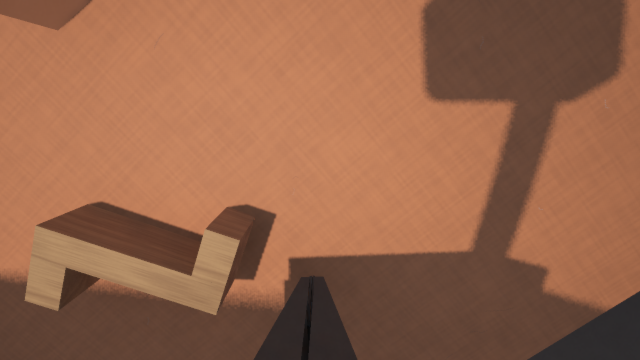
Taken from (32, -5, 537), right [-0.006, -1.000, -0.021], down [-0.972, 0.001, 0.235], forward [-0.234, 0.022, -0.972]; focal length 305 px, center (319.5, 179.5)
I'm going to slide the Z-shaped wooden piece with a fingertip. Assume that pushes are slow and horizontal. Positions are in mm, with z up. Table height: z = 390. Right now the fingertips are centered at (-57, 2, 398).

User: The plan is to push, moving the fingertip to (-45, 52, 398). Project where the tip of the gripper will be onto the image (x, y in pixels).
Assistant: (212, 263)

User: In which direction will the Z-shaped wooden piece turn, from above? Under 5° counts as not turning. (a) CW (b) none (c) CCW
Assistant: b
